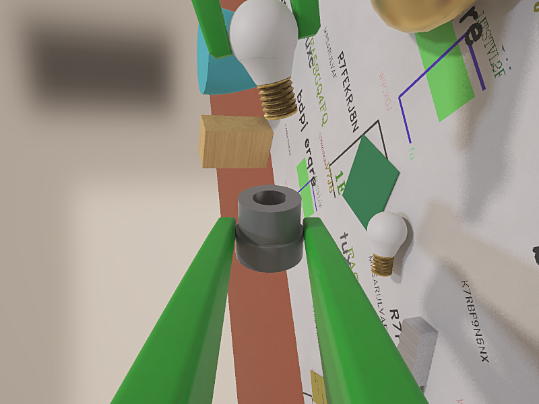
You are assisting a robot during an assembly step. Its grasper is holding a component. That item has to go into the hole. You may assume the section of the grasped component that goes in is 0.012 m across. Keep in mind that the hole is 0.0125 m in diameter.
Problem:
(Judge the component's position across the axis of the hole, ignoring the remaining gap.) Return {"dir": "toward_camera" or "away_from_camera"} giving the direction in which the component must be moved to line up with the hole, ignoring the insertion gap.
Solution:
{"dir": "toward_camera"}
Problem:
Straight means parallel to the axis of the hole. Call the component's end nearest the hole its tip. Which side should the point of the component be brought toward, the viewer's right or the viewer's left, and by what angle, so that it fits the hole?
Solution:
The viewer's left, 14°
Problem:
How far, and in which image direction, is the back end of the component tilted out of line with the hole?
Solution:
14° to the left
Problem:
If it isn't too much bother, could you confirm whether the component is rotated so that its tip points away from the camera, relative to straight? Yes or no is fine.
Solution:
Yes
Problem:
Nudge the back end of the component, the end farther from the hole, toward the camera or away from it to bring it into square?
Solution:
Away from it
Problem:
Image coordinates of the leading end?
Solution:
[281, 114]
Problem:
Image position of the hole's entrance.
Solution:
[269, 197]
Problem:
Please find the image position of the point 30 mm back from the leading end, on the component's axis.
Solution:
[259, 19]
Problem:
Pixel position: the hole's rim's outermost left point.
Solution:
[252, 197]
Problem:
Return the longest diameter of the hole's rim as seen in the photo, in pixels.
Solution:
34 px
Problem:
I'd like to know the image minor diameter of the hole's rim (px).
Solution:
15 px
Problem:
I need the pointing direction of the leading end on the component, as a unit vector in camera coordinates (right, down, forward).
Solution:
[0.24, 0.86, 0.45]
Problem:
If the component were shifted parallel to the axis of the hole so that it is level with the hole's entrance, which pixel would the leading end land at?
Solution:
[280, 192]
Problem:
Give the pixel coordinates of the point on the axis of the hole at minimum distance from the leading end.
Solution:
[270, 117]
